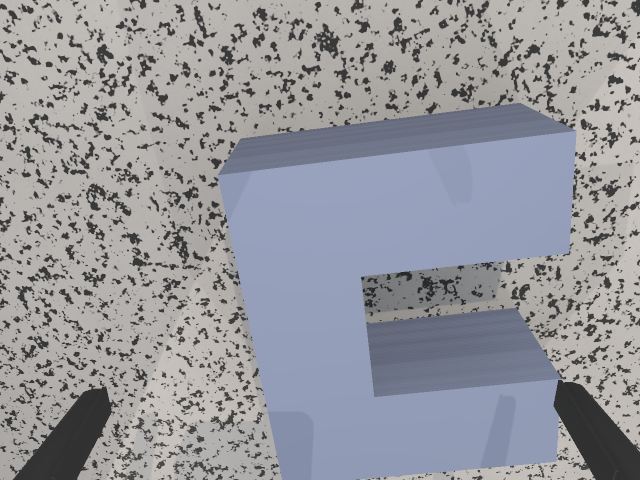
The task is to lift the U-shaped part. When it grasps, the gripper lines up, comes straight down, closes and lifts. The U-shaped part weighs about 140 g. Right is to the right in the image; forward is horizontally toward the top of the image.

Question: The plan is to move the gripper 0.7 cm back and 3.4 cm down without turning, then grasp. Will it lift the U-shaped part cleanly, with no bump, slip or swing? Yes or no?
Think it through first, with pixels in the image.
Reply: Open fingertips: [162, 331] and [500, 326]
Their height above the table: 2.1 cm
Way in: clear.
The fingers overlap it by 1.3 cm from their tips.
Width at the pads: 2.7 cm
Once gripped, the pads press on it about 5° from head-on.
Weight: about 140 g
Center of mass: [382, 301], 1.8 cm horizontally from the middle of where it's gripped
The pads can hold that.
Answer: Yes
